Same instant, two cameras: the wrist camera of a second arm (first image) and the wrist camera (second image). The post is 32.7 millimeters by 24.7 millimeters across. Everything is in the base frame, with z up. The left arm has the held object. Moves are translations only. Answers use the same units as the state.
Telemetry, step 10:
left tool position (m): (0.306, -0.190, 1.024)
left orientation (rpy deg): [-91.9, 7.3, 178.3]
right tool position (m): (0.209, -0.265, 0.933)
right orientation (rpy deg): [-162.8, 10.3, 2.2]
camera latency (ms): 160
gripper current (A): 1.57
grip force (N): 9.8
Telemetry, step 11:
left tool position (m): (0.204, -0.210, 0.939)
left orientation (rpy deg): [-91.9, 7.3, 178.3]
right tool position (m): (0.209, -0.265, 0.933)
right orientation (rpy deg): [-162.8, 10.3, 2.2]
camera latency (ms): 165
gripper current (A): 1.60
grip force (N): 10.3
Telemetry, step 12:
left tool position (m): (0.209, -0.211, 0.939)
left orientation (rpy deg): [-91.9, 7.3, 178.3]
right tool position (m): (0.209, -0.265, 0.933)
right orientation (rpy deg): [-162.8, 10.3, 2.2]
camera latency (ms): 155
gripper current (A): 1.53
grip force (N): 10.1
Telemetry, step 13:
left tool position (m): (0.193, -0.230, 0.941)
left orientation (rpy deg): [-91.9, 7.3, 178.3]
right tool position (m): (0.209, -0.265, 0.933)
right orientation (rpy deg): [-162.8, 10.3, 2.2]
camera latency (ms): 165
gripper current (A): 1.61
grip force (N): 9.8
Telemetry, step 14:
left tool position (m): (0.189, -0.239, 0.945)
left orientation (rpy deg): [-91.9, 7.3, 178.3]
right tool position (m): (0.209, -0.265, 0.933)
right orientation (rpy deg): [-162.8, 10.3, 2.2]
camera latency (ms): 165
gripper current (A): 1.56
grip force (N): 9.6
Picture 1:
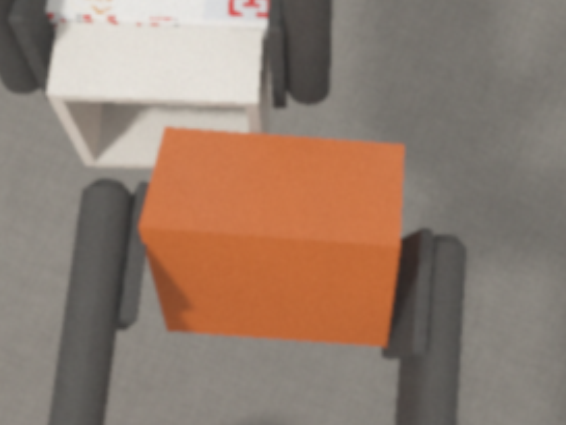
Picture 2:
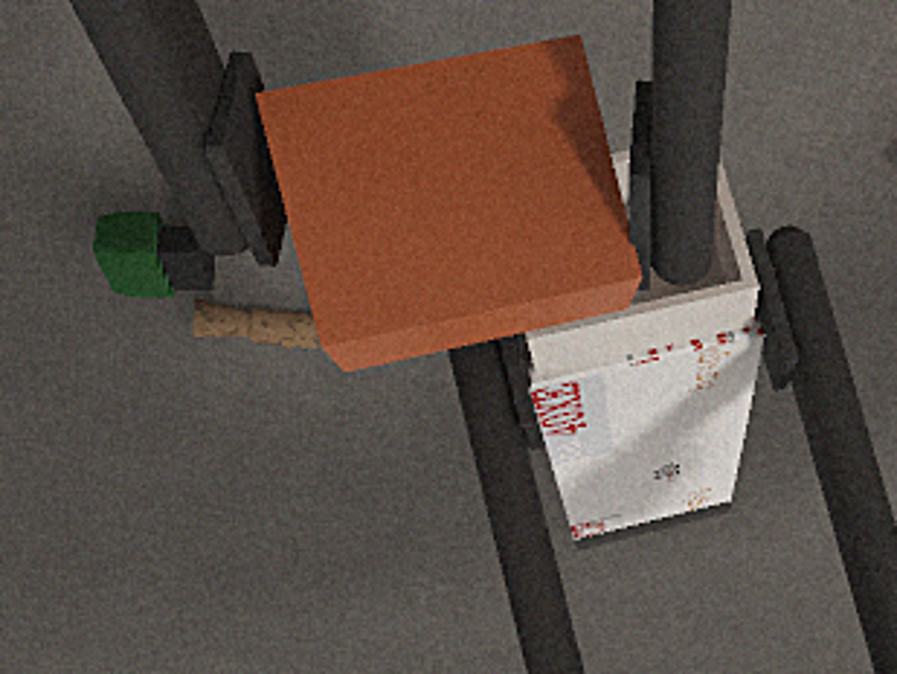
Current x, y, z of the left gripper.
(0.189, -0.239, 0.945)
